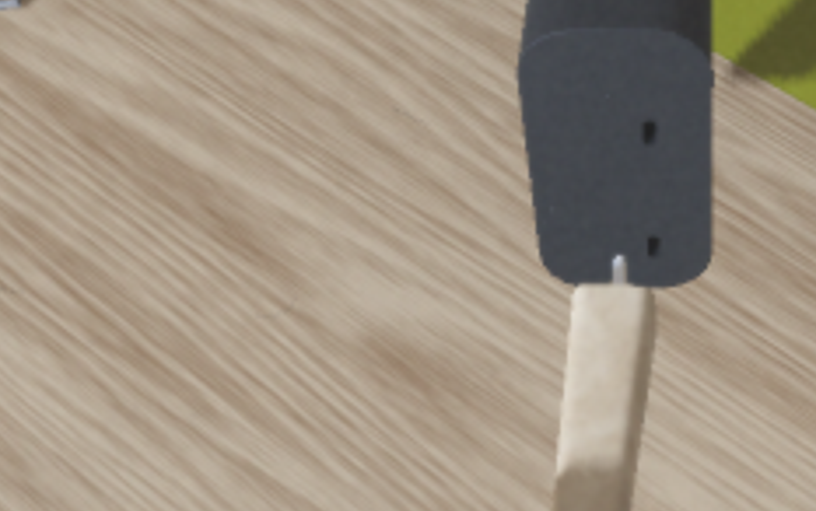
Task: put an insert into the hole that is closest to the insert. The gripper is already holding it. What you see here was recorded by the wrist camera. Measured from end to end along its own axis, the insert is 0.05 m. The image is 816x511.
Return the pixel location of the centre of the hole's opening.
(649, 133)
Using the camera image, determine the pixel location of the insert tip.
(621, 263)
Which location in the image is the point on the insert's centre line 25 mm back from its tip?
(596, 471)
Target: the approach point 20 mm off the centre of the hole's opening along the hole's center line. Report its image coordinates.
(645, 258)
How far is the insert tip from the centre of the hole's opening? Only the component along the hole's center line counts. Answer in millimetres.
25 mm
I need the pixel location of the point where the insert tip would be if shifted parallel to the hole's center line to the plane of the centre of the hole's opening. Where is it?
(629, 105)
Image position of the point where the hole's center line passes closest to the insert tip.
(644, 291)
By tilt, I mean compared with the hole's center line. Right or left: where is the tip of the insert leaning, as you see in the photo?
right
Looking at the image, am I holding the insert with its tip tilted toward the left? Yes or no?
No
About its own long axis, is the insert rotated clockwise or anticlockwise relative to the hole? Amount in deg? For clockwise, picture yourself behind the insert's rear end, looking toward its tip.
Can't tell exactly from this view: probably between 31° clockwise and 6° anticlockwise. I'd look again from closer, or from another side.
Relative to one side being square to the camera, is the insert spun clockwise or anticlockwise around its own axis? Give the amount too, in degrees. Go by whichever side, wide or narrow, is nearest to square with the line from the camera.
Unclear from this view: somewhere between 3° clockwise and 34° anticlockwise. A closer look or another angle would help.
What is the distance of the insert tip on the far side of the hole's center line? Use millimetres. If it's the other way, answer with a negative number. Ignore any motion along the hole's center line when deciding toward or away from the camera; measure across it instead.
-5
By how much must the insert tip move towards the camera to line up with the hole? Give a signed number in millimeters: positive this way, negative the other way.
-5
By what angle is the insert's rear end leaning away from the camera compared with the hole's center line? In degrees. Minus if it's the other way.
1
